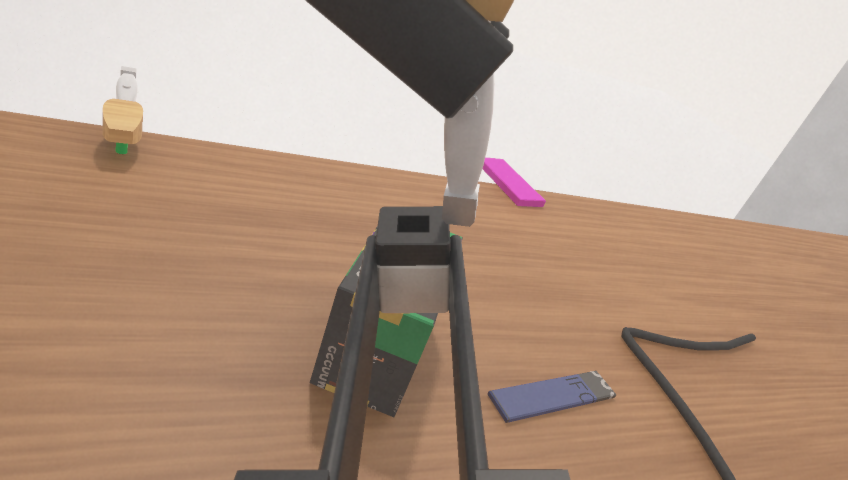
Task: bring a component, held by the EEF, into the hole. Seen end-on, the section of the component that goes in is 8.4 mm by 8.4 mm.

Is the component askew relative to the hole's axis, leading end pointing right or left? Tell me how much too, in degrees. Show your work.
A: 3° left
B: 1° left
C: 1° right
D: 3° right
Leading end at (459, 219)
20 mm back along its center line: (465, 150)
If it were straight, that would be at (461, 149)
The difference has a component of 4.2 px right
At about 4.06 px/mm, that's 4.2 / 4.06 = 1.0 mm
Its back end leans asin(1.0 / 20) = 3° that way, so its leading end points left
So: A
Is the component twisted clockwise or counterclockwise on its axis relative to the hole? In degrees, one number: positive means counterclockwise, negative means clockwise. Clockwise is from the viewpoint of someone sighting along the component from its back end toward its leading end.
-9
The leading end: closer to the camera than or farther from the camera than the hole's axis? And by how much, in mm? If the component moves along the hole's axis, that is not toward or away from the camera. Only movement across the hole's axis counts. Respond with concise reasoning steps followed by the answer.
Leading end at (459, 219), hole at (413, 223)
Gap along the axis ≈ 1.6 mm
Pushed straight in, it lands at (459, 224)
Its miss has a component of 0.4 px closer to the camera
Scale that way ≈ 1.97 px/mm
Offset = 0.4 / 1.97 = 0.2 mm
So: 0.2 mm closer
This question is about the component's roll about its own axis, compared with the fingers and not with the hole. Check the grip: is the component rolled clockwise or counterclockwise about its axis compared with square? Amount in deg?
6° clockwise
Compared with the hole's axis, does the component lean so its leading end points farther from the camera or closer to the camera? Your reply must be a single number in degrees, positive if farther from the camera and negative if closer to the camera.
0
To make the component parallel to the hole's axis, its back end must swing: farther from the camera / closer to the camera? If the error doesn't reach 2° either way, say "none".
none
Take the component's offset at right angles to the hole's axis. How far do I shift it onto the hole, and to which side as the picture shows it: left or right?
12.3 mm to the left
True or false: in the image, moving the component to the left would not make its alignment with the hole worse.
True
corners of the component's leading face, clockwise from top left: (449, 211), (472, 214), (469, 226), (446, 223)
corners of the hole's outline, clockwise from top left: (397, 215), (429, 215), (429, 232), (396, 232)
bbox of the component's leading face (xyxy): [446, 211, 472, 226]
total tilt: 3°
